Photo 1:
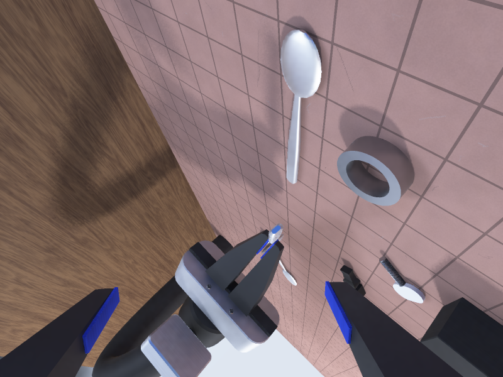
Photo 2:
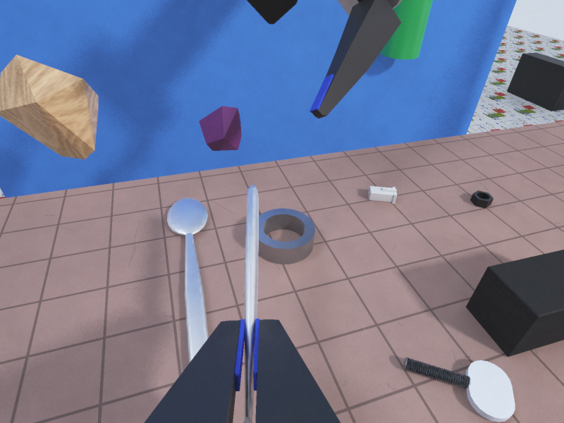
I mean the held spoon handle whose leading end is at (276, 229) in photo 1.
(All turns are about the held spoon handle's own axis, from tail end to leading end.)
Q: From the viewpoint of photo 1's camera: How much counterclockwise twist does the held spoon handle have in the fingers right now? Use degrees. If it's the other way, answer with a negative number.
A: -4
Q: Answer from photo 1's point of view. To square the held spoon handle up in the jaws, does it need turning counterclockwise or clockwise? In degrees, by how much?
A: Counterclockwise, 4 degrees
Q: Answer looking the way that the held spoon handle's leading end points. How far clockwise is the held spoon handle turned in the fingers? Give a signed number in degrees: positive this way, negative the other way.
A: -4
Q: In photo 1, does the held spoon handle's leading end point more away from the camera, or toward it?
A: Toward
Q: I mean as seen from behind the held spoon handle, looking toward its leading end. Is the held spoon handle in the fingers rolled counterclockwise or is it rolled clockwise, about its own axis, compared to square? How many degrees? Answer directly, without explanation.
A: Counterclockwise, 4 degrees
